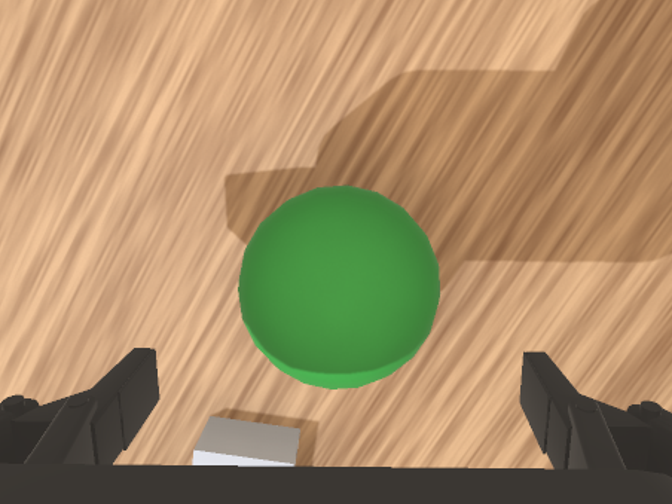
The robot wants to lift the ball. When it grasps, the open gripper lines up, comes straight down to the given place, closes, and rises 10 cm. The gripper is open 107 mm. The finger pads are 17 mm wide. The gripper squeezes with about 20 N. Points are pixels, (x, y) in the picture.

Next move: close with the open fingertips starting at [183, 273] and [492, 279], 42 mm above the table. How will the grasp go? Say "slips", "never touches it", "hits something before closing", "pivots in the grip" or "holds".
holds
